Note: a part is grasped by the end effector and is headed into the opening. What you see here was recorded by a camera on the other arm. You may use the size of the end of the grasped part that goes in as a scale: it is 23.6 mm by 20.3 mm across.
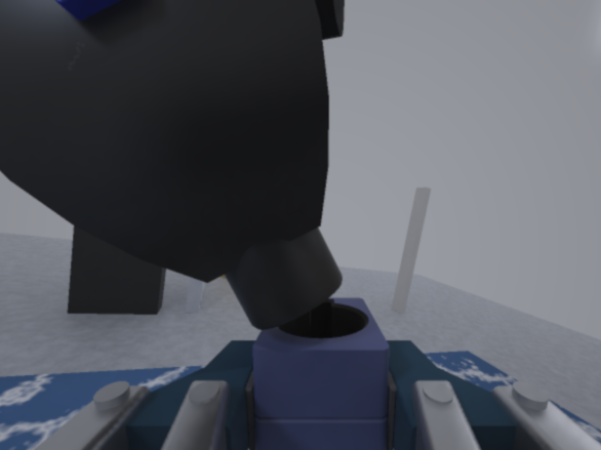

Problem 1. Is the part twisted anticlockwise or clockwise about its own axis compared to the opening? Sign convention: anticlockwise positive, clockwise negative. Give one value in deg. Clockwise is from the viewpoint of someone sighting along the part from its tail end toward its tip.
+2.1

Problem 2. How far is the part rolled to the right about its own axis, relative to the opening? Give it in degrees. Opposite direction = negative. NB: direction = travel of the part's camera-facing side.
+2.1

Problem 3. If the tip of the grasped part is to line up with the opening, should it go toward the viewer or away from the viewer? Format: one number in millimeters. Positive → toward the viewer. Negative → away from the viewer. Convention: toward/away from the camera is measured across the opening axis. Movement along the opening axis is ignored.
-9

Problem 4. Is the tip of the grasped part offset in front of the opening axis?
yes

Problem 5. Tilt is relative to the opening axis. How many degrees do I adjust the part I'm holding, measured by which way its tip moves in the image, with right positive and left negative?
-26.7°

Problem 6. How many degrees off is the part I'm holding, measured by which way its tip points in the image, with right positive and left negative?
26.7°

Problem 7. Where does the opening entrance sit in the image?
(321, 317)

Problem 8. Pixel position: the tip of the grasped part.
(299, 301)

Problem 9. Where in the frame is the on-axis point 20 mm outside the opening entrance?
(321, 234)

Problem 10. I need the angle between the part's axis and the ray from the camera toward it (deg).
76.6

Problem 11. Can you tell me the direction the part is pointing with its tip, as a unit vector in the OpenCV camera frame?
[0.45, 0.89, 0.08]

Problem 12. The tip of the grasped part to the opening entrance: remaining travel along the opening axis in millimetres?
7 mm

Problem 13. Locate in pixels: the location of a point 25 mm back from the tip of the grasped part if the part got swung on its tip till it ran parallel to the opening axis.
(298, 176)

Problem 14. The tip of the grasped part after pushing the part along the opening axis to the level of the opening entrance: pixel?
(299, 332)

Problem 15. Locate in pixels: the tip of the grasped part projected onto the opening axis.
(321, 289)

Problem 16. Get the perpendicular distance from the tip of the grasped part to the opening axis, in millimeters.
10
